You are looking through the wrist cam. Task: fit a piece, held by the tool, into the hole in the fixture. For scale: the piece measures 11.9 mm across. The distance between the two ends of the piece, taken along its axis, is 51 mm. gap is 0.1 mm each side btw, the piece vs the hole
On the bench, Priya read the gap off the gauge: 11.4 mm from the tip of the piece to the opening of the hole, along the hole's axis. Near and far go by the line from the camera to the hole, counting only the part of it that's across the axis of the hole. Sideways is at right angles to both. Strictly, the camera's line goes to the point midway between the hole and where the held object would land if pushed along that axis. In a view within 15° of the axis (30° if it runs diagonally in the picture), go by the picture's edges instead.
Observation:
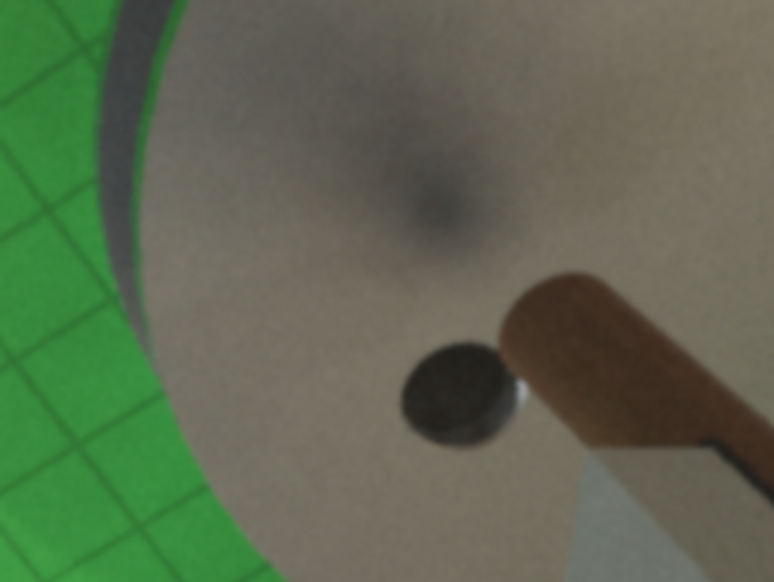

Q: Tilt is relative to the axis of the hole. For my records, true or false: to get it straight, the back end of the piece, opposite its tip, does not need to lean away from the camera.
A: True

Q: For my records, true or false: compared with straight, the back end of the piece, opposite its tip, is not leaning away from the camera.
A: False

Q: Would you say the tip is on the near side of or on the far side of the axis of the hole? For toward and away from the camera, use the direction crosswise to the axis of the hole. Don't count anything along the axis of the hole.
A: Near side

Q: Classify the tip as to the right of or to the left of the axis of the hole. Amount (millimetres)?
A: Right, 11 mm

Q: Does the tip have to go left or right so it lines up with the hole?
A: Left

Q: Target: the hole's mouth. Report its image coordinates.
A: (462, 397)

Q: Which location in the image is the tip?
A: (552, 321)

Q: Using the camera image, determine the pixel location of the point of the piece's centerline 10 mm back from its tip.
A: (627, 391)

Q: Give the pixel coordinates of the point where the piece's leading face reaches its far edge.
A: (579, 351)

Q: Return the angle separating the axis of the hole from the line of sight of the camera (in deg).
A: 39°

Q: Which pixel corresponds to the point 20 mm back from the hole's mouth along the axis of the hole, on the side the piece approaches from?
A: (564, 518)

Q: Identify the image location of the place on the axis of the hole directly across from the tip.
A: (517, 461)

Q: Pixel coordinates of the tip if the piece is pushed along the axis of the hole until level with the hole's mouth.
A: (494, 266)
